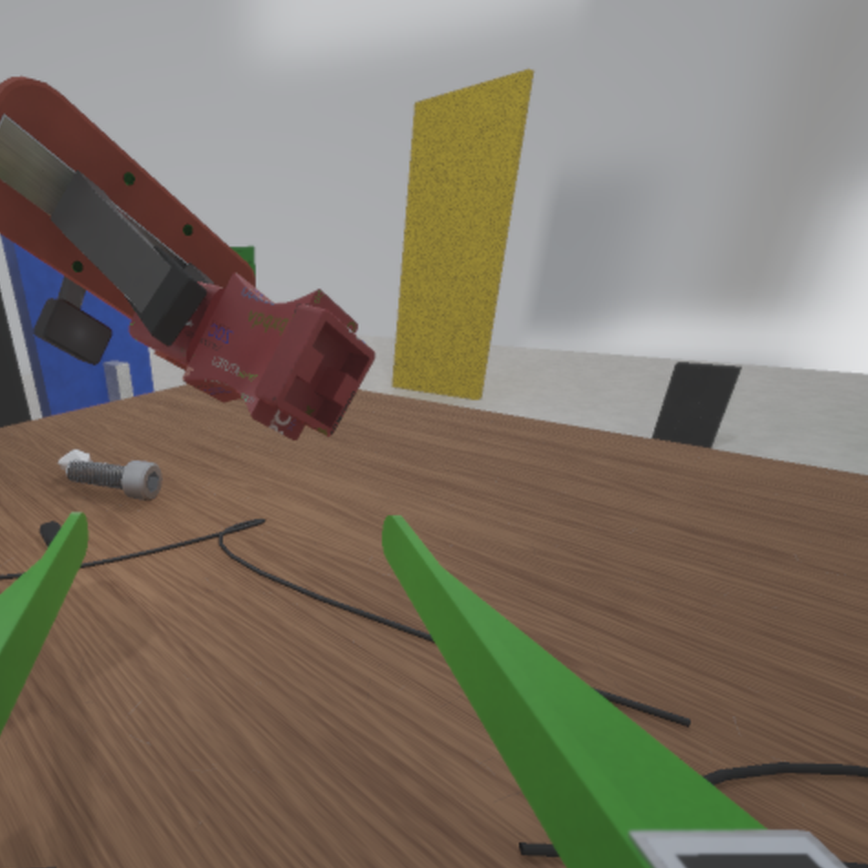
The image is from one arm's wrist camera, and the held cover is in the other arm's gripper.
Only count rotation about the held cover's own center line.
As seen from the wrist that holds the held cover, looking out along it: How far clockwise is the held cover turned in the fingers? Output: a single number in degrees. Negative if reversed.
3
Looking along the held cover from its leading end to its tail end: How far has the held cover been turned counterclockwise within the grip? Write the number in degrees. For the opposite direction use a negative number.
3
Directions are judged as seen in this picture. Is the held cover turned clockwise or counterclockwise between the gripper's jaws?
Counterclockwise
